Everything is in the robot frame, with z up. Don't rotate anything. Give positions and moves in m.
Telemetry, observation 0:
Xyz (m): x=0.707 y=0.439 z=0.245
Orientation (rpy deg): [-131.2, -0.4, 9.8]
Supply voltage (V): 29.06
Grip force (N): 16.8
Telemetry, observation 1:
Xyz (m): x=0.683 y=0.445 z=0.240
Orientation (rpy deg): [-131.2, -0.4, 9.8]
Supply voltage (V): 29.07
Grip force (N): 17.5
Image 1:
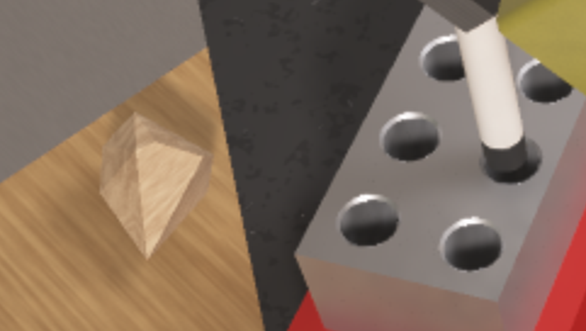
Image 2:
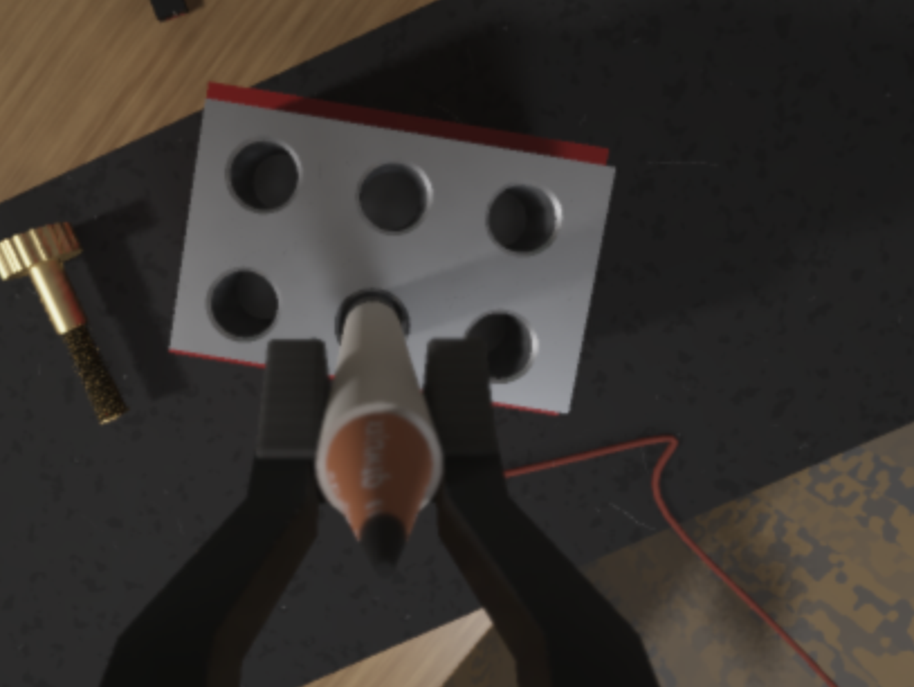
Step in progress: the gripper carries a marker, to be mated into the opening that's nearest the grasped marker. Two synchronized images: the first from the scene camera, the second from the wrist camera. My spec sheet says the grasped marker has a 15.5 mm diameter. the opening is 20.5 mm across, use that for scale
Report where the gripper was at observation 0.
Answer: x=0.707 y=0.439 z=0.245
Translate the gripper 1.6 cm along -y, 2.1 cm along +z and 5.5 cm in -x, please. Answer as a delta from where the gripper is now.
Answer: x=-0.055 y=-0.016 z=0.021
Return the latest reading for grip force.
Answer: 17.5 N
